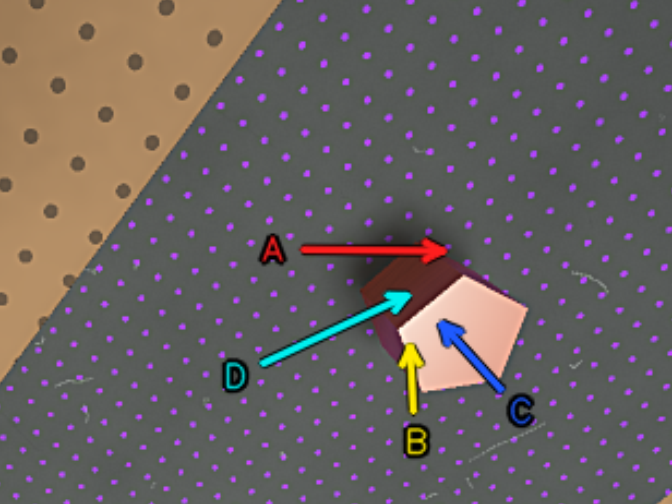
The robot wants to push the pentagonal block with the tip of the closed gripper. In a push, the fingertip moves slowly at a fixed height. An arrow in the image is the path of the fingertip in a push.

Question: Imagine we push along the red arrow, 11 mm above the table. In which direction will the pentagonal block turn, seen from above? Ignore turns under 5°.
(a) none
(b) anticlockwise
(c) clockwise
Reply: c
